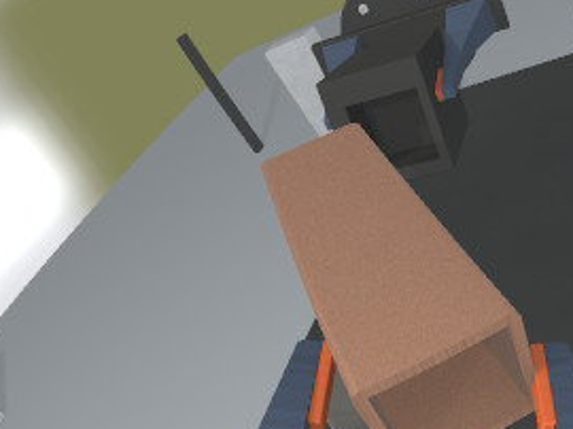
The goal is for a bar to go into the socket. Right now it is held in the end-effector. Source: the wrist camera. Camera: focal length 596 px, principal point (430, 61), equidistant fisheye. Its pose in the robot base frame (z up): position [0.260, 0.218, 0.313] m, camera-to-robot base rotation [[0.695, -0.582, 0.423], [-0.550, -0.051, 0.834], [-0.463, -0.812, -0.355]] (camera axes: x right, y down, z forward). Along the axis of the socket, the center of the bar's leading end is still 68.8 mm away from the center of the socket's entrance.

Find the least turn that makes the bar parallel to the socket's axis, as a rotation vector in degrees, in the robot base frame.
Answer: [-16, 7, -28]
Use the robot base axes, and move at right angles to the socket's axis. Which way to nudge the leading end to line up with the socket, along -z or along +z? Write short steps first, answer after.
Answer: Move right ≈ 3.1 mm, along [0.59, -0.68, -0.43]
Move down in the image ≈ 10.1 mm, along [-0.46, 0.16, -0.88]
z: 3.1 × -0.43 + 10.1 × -0.88 = -10.2 mm
Final answer: -z
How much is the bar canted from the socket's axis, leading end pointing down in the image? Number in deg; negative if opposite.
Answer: -2
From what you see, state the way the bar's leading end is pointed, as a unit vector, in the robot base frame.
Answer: [0.25, 0.96, 0.09]
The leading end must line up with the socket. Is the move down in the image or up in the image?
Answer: down
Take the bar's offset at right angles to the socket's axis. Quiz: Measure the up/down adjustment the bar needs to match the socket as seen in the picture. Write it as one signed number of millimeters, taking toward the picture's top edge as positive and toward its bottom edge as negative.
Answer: -10.1 mm
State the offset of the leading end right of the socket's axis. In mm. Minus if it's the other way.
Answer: -3.1
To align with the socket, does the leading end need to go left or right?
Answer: right
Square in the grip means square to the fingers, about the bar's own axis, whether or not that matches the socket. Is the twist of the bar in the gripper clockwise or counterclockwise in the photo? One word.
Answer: counterclockwise
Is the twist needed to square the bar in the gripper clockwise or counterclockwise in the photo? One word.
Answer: clockwise
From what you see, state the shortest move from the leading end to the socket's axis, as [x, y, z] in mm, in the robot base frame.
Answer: [-2.8, -0.5, -10.2]
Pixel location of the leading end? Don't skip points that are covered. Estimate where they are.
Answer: (327, 185)
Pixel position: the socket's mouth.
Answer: (392, 132)
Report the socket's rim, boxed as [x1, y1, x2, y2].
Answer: [344, 87, 440, 175]
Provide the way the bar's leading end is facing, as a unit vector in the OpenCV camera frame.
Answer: [-0.40, -0.27, 0.88]
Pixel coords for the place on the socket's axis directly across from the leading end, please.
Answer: (339, 217)
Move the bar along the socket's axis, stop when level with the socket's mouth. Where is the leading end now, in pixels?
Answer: (384, 108)
